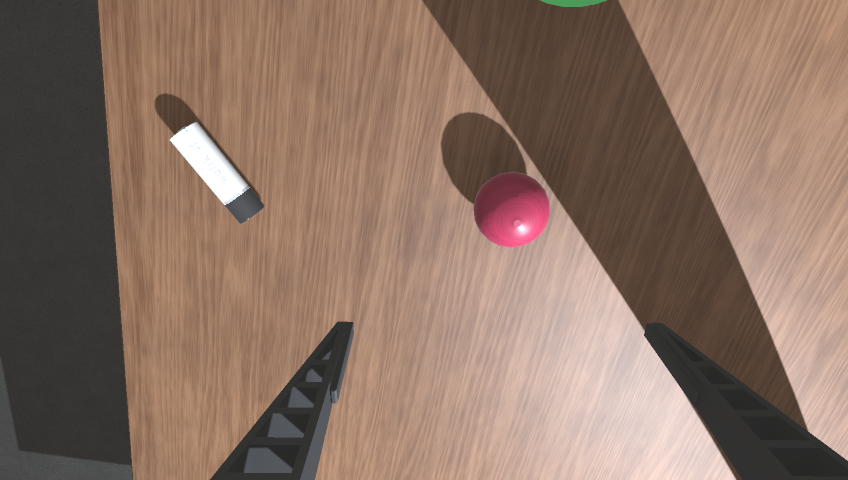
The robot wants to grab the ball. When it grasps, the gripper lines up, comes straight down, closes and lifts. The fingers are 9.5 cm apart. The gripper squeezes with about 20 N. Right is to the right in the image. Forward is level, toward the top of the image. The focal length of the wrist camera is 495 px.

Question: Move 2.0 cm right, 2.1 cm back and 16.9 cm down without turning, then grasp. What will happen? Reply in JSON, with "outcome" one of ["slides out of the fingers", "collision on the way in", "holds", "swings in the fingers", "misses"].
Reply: {"outcome": "holds"}

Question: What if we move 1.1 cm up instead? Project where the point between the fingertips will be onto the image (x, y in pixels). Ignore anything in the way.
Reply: (503, 347)

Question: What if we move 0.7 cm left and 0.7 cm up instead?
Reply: (479, 341)

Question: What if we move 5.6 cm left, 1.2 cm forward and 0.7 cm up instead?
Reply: (321, 305)

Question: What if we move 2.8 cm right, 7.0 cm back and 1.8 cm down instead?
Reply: (549, 446)
